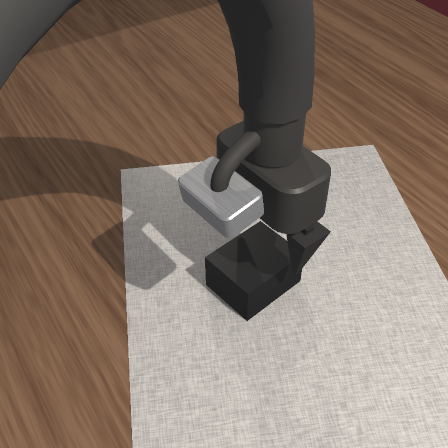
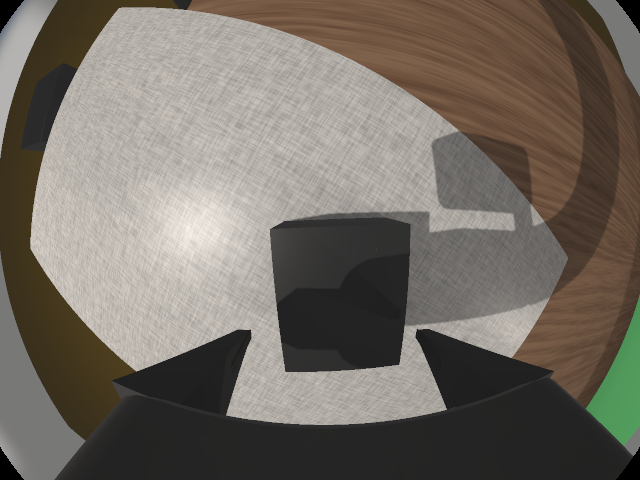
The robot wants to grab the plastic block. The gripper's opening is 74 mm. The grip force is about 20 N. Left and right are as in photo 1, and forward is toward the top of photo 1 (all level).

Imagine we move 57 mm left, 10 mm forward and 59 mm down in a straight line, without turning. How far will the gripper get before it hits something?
About 21 mm
